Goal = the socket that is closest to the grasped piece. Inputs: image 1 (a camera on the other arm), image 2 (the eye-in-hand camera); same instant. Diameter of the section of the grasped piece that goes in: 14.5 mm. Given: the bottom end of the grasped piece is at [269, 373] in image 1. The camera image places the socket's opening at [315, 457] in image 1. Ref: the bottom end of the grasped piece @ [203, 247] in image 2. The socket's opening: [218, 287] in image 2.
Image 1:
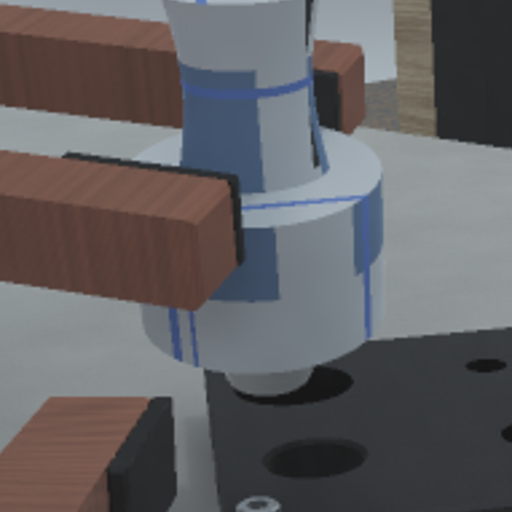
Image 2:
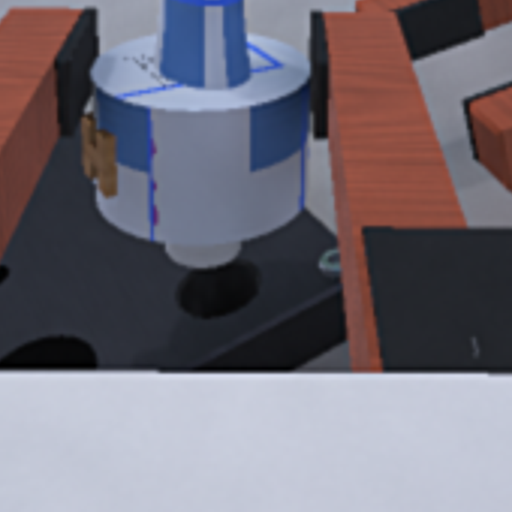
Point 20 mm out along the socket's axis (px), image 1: [306, 345]
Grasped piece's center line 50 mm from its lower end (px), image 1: [248, 89]
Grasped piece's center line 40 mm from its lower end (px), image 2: [201, 49]
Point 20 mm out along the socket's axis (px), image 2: [196, 205]
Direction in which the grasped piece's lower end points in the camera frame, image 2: [-0.02, 0.95, 0.30]
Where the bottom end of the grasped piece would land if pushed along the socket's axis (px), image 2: [220, 309]
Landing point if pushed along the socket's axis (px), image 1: [276, 456]
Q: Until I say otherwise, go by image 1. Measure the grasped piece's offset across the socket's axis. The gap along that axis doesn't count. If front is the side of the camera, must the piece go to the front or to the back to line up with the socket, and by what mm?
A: To the front, 2.1 mm.
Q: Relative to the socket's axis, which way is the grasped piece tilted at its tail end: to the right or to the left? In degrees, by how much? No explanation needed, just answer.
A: Right, 1°
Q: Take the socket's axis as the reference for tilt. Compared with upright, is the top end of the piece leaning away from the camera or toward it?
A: toward
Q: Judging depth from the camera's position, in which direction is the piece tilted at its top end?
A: Toward the camera's position
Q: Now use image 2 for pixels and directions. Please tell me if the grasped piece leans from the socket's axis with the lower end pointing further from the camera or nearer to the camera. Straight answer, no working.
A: Nearer
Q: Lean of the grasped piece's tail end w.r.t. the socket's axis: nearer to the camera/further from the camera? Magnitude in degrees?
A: Further, 3°
